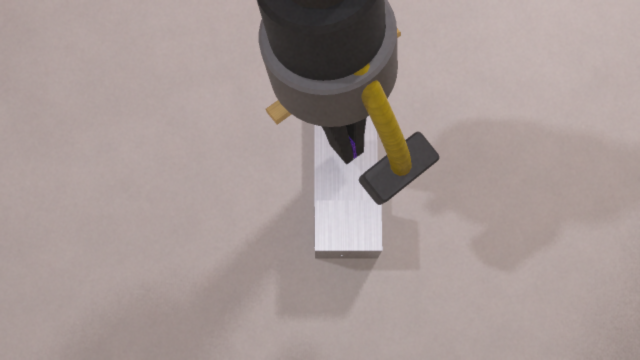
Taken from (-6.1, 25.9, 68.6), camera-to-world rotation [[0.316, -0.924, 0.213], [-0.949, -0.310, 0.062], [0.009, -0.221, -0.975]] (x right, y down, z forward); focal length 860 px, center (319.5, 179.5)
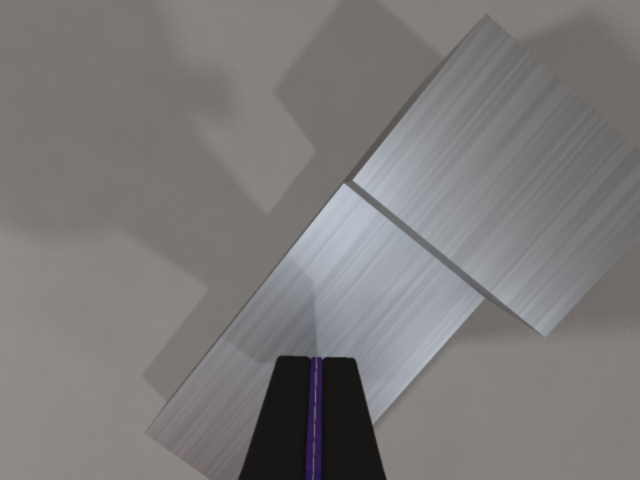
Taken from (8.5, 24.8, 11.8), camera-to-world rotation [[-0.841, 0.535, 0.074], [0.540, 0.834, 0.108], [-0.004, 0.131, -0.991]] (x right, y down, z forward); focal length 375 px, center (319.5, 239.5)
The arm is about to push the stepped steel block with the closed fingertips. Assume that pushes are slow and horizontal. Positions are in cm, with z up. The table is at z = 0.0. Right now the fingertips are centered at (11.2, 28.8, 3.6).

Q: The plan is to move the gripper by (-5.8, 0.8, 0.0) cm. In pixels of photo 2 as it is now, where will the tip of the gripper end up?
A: (553, 296)

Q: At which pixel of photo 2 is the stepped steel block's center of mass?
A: (388, 273)

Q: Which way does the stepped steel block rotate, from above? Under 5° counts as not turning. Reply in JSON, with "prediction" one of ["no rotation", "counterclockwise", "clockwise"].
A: {"prediction": "counterclockwise"}

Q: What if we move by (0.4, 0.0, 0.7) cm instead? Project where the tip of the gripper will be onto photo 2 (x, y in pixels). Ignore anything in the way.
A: (301, 425)

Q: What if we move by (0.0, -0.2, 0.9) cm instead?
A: (310, 416)
